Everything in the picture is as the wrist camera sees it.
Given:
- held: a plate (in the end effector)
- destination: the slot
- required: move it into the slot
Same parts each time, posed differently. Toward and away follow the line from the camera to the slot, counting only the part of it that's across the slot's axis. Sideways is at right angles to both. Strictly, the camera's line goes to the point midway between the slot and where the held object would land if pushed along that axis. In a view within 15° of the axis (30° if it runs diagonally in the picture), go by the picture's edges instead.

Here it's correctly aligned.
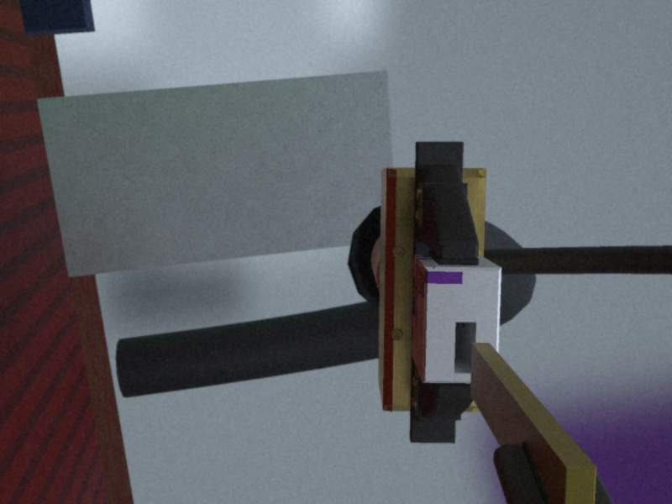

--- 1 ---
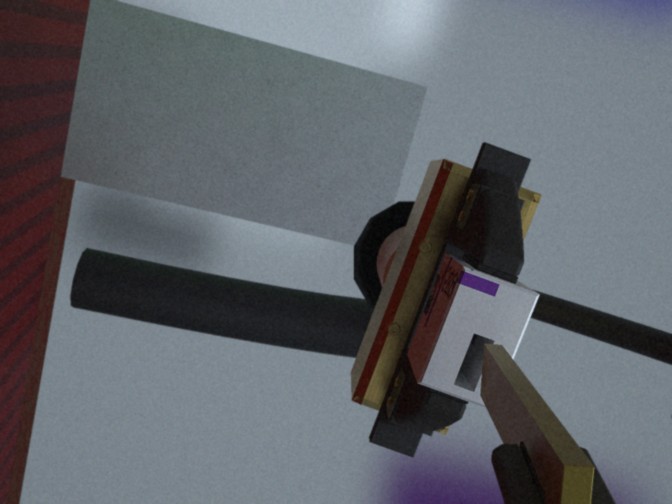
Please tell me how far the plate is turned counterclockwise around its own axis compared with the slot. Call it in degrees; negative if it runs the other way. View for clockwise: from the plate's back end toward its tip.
17
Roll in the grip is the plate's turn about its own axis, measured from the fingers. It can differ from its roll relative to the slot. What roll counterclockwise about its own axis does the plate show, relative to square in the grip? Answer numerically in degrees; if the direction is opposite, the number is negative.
-3
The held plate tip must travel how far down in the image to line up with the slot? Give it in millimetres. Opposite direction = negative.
0.2
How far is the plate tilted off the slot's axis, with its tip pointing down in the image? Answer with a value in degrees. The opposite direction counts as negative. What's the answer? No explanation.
0

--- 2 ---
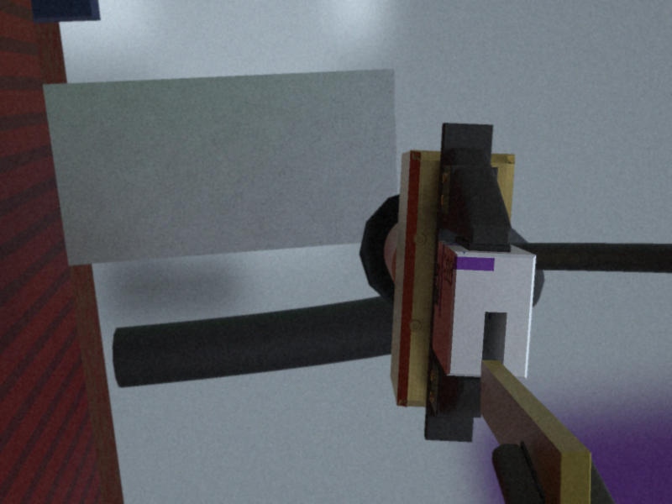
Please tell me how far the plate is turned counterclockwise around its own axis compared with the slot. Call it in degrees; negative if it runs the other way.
2
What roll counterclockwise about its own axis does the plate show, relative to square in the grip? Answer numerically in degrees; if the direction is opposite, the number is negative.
0
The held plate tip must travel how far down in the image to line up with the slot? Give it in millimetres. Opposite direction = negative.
-11.1
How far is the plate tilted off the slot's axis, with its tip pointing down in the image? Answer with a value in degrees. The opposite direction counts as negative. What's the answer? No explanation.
5

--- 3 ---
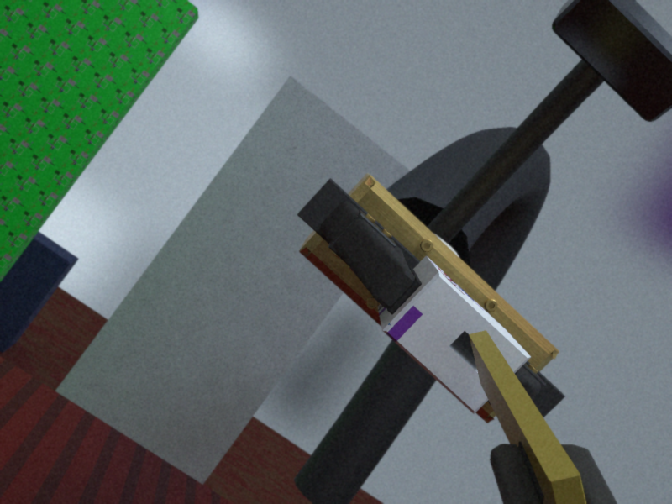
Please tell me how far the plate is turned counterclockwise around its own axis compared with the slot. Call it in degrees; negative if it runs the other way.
-33
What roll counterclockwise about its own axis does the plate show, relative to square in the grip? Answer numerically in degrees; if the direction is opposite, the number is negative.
15
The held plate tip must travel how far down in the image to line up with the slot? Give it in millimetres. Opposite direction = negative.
2.2
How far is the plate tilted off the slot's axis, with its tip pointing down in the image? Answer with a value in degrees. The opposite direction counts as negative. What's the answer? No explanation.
-2

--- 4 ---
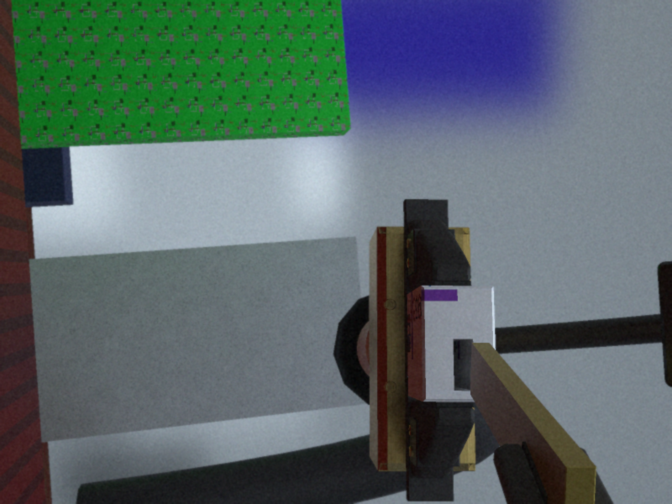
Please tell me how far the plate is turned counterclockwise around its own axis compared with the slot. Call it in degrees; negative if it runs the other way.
0
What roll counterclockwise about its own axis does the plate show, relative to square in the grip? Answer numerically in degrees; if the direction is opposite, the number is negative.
0
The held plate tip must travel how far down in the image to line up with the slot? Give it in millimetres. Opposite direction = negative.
-0.7
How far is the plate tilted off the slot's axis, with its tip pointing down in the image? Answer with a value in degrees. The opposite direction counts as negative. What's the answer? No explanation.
-15

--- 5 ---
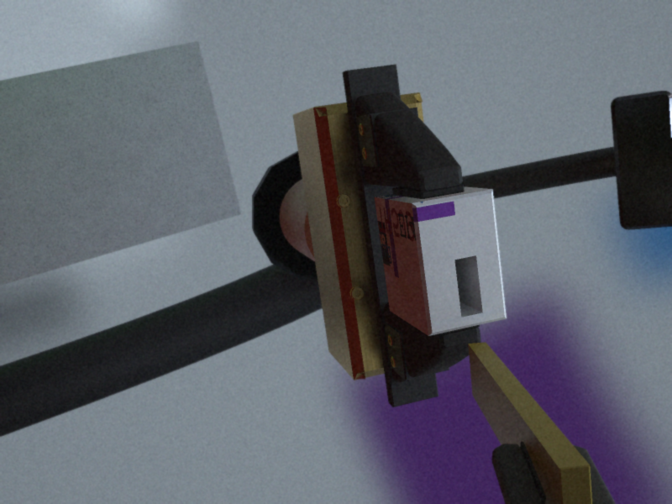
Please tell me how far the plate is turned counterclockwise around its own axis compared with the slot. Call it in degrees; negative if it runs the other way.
-3
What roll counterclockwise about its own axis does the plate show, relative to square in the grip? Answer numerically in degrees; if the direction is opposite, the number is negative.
6
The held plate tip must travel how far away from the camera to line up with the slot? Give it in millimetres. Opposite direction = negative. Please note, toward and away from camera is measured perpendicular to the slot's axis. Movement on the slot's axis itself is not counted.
-14.4
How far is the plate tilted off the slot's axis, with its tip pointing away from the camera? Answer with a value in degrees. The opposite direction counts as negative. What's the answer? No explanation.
14

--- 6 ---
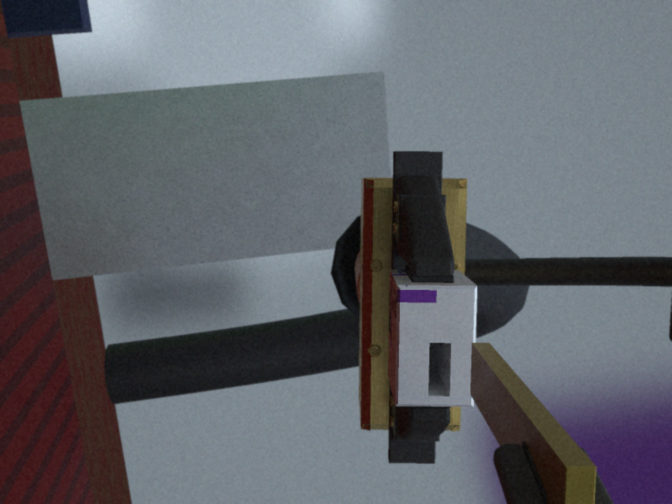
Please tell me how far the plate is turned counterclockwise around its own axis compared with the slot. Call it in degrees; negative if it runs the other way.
0
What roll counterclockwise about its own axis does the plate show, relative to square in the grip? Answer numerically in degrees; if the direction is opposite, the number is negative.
0
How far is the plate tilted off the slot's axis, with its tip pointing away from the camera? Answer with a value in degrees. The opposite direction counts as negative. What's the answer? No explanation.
0

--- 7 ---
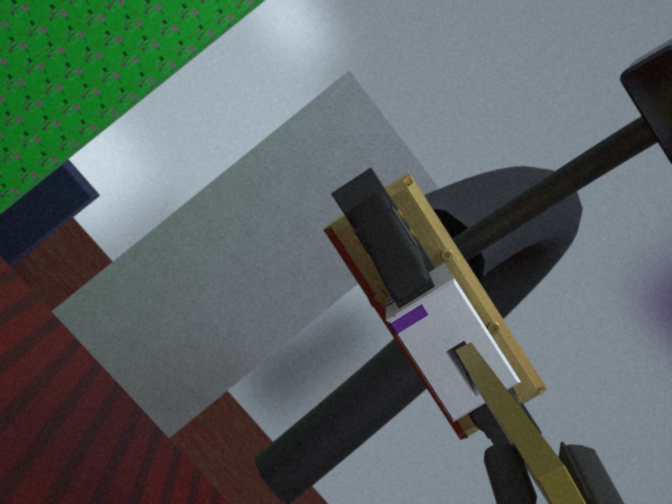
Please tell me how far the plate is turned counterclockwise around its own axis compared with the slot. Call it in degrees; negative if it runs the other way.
-3
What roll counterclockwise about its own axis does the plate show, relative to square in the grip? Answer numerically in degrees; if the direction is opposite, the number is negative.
30
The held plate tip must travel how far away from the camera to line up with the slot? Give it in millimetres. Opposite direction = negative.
3.0
